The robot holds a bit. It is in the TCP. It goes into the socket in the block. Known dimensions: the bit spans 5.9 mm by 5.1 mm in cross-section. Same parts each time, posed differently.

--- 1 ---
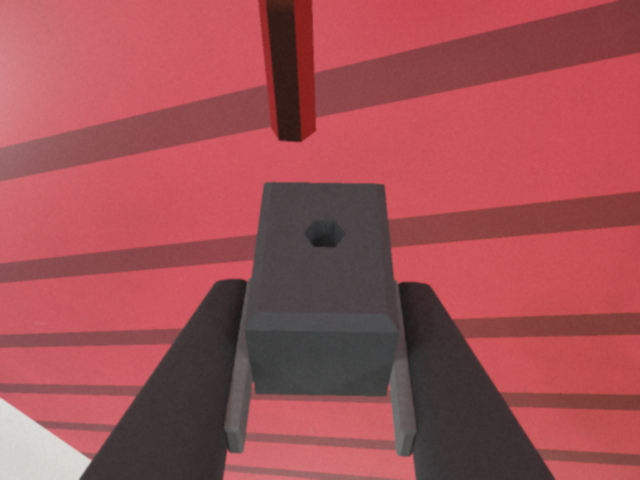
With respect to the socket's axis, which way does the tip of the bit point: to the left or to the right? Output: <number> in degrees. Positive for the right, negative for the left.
2

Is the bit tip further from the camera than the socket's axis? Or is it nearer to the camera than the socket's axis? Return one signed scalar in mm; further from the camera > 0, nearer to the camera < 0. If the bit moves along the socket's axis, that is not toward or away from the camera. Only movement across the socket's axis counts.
0
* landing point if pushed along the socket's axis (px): [297, 234]

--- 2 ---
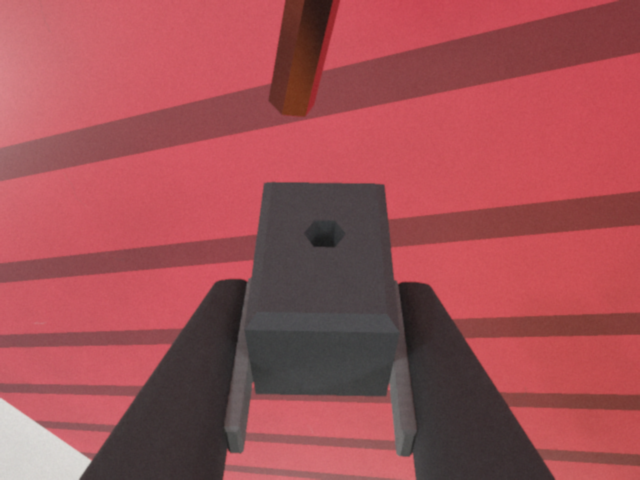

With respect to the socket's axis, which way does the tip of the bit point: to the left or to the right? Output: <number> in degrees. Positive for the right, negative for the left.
-12

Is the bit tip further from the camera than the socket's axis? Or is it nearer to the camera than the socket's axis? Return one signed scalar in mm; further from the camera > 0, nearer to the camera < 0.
1
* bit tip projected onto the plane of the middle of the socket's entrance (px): [295, 229]

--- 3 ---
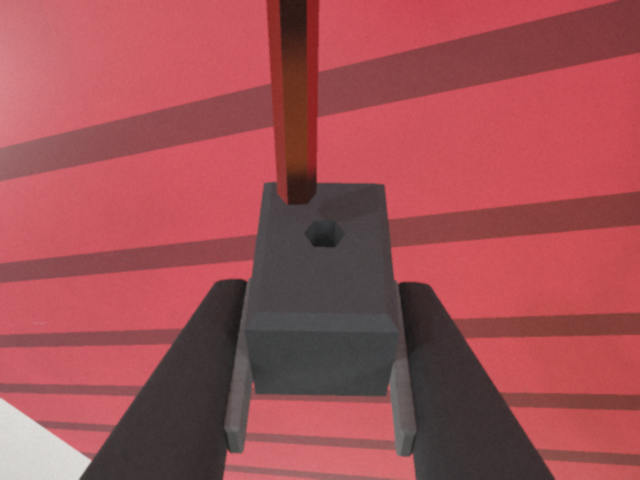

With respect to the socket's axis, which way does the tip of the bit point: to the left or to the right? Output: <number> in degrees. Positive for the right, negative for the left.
-1

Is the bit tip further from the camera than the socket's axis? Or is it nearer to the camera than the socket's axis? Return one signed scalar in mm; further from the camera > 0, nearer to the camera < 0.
3
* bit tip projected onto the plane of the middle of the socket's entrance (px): [298, 222]

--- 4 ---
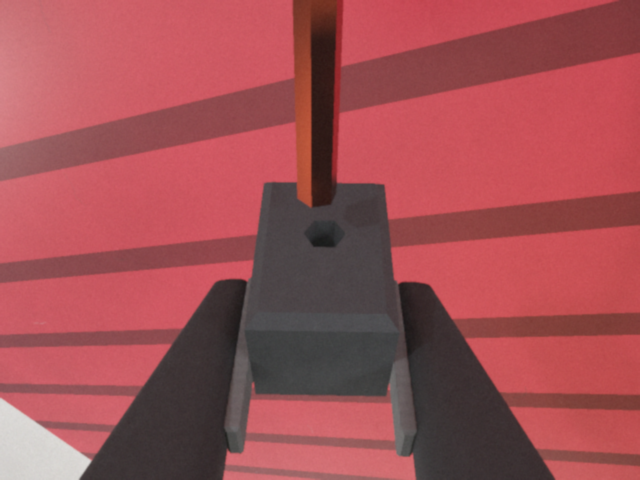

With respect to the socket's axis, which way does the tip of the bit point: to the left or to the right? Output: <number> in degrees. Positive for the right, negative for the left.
0

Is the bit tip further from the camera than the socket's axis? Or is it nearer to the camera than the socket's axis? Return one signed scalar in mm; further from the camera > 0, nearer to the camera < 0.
1
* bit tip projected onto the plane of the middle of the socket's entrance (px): [317, 230]

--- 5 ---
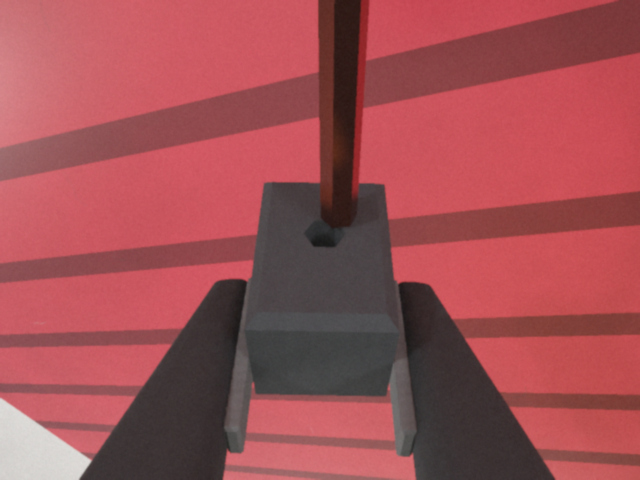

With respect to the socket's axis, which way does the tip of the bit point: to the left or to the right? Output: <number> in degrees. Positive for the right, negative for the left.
1

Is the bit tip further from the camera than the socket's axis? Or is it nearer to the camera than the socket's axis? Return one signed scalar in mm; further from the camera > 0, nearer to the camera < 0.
3
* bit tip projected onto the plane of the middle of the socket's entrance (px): [338, 218]

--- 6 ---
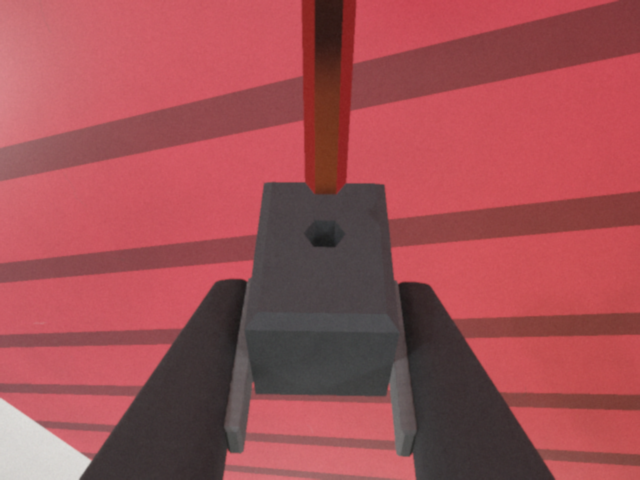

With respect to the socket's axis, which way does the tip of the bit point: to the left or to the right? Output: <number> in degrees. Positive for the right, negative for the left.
0

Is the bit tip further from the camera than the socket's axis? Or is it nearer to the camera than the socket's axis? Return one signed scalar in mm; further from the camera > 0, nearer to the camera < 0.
0
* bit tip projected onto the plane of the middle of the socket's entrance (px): [324, 233]

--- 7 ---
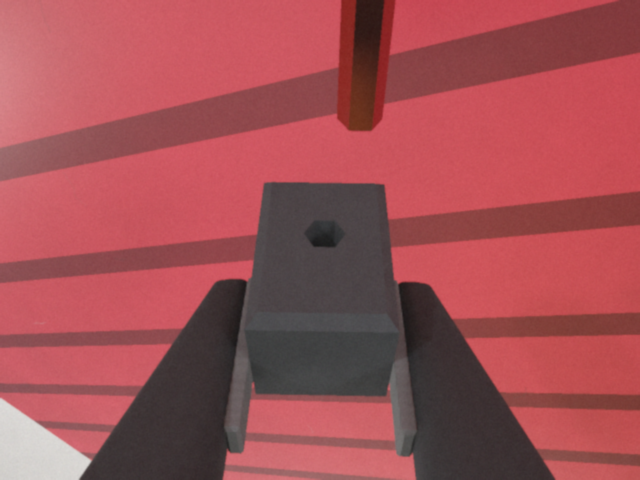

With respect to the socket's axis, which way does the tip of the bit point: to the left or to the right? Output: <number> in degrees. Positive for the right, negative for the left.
0

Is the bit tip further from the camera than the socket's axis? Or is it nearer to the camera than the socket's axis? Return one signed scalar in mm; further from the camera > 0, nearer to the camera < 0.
1
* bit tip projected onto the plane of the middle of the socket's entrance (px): [351, 229]

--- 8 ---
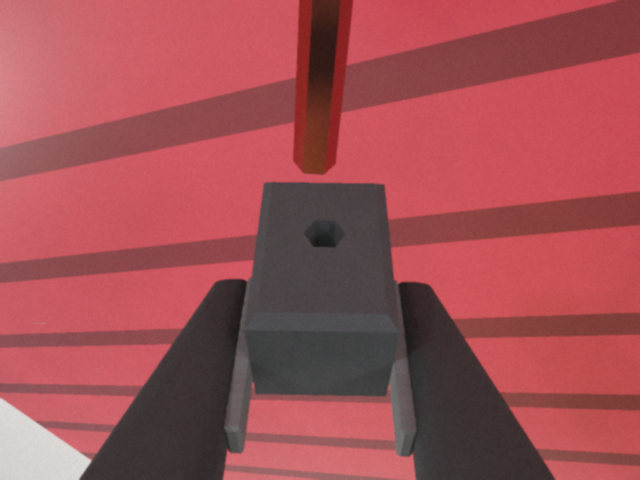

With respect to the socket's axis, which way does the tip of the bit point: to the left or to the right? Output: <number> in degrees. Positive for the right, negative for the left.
-3

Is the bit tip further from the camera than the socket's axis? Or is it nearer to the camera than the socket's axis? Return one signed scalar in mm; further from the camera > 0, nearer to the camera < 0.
0
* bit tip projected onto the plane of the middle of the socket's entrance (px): [314, 233]
